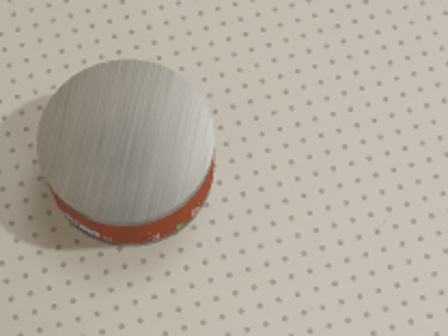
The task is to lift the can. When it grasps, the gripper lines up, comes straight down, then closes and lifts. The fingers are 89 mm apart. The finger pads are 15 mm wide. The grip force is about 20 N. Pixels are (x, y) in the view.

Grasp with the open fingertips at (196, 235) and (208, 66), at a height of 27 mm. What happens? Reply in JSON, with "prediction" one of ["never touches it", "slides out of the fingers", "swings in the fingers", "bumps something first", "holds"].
{"prediction": "slides out of the fingers"}
